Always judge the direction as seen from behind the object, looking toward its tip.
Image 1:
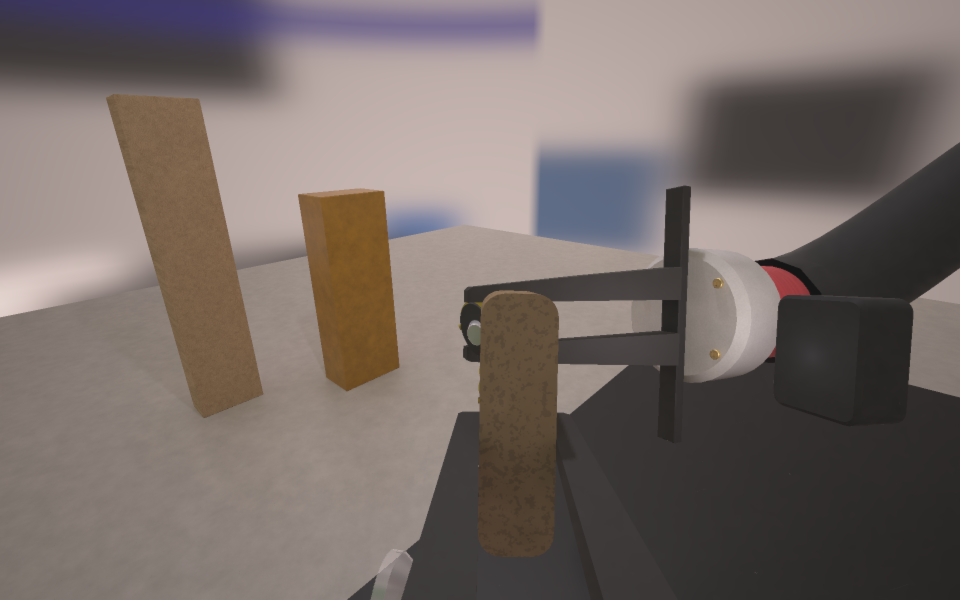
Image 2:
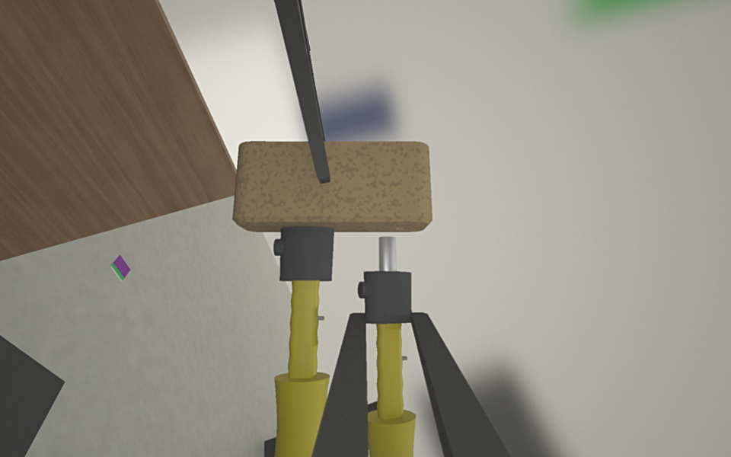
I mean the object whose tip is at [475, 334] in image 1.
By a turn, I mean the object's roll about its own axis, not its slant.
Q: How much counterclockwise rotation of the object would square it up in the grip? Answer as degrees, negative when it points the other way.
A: 19
